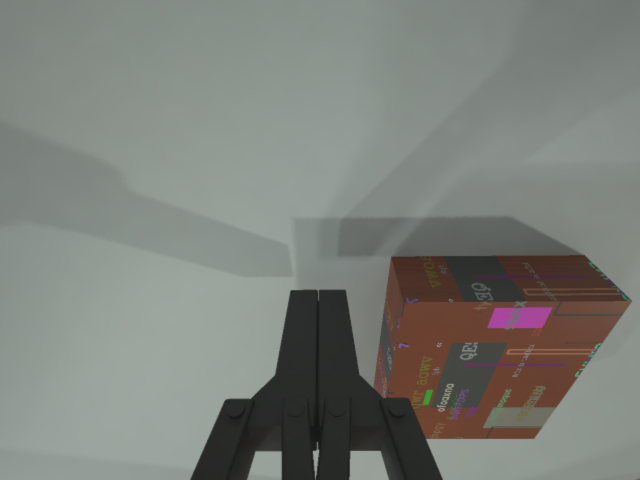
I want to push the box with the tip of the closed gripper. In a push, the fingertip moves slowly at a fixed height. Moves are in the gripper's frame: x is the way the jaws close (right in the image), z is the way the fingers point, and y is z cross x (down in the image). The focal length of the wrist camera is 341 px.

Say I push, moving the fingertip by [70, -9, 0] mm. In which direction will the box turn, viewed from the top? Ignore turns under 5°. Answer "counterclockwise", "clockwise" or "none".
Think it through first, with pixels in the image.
The push goes from [318, 303] to [518, 282].
In the image, it goes mostly right.
The center of mass is at [470, 357].
The push's line passes above the center of mass.
Pushing right, above the center of mass, turns it clockwise.
Answer: clockwise
